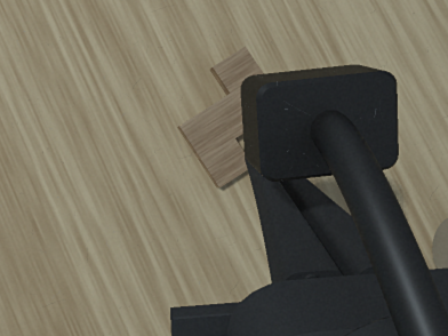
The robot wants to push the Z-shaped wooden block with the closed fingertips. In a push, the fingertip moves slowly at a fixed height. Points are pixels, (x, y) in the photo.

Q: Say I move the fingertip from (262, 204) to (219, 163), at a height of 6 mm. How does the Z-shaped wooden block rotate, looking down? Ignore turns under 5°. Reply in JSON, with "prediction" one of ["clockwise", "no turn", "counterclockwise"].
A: {"prediction": "clockwise"}
